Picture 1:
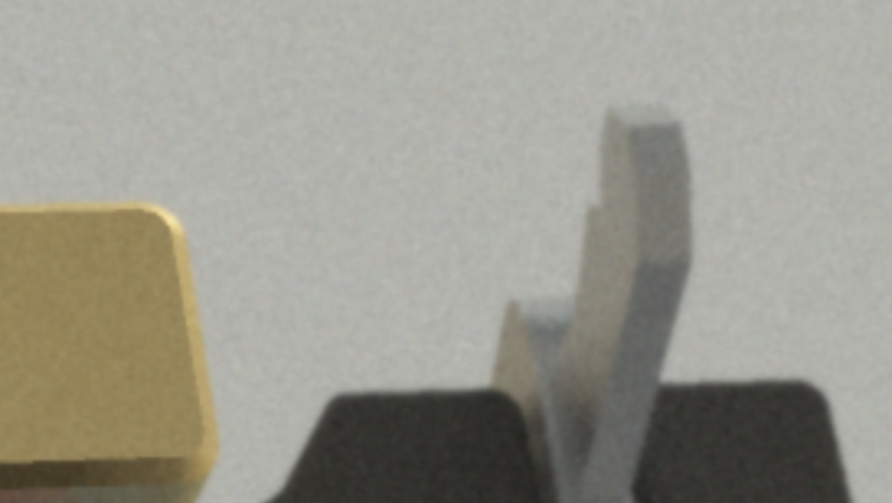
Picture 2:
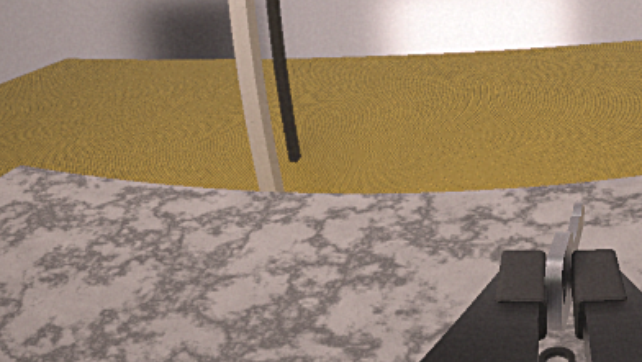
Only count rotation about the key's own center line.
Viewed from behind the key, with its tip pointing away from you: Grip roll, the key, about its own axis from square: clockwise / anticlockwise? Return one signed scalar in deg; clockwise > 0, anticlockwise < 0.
-1.5

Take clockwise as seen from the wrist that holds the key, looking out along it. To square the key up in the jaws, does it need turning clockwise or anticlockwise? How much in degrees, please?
Clockwise, 1.5 degrees

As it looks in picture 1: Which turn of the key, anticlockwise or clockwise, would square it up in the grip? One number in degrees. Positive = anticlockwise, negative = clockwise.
1.5
